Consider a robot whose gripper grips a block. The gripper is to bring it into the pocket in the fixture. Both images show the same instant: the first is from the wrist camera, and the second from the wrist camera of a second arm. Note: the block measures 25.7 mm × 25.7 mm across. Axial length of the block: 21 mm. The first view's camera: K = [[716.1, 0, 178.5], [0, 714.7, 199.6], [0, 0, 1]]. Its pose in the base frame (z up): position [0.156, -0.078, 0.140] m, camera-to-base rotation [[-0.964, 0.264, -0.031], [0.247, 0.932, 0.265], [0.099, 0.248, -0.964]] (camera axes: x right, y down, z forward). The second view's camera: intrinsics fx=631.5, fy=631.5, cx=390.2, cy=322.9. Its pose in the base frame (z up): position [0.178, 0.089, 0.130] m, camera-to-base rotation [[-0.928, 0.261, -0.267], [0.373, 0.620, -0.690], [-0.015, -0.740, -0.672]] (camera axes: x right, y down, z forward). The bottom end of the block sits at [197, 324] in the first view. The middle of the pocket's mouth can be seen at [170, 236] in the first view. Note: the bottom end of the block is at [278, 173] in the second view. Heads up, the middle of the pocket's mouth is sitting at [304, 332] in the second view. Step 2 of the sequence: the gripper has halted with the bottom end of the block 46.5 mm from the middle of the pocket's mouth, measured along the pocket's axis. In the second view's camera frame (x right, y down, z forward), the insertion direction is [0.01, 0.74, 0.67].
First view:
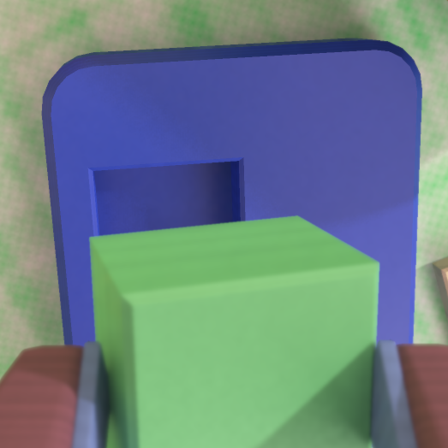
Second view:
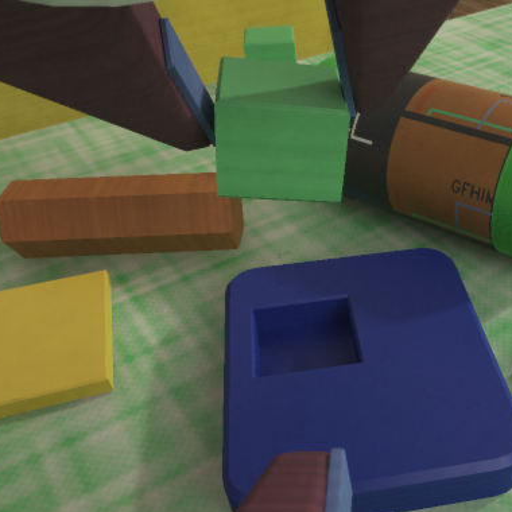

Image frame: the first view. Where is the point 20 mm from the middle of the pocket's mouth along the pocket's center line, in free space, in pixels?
[181, 273]
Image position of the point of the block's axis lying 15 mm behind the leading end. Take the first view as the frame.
[239, 379]
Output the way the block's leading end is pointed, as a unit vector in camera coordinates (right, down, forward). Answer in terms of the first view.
[-0.26, -0.22, 0.94]
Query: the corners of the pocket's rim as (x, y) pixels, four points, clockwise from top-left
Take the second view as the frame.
[252, 307], [346, 295], [360, 360], [255, 375]
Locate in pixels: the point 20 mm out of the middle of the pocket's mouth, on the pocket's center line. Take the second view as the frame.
[295, 274]
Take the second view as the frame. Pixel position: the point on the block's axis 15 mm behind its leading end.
[281, 108]
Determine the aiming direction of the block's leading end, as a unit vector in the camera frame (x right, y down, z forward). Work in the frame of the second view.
[-0.15, 0.76, 0.63]
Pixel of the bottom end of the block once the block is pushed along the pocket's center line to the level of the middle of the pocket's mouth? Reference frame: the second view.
[301, 325]
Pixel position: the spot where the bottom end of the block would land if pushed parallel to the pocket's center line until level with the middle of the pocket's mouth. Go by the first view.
[166, 220]
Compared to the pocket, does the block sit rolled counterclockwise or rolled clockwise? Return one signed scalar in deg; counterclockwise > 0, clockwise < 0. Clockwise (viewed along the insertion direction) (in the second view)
-1.4
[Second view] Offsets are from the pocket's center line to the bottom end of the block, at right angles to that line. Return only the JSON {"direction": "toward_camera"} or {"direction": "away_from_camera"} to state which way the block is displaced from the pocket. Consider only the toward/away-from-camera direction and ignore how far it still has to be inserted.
{"direction": "away_from_camera"}
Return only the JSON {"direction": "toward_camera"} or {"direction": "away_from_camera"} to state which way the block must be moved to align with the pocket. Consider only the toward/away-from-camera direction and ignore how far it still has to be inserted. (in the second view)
{"direction": "toward_camera"}
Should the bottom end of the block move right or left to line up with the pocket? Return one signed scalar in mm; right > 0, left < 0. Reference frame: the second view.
+0.5
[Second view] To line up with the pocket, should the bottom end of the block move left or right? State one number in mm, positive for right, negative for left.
+0.5
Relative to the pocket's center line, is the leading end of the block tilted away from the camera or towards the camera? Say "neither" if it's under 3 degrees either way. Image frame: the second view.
neither
